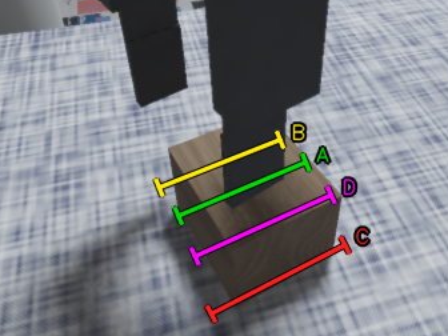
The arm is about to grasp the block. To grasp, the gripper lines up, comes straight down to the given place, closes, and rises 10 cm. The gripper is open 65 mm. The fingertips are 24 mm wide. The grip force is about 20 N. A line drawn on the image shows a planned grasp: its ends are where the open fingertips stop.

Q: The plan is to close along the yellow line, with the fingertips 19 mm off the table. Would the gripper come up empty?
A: No
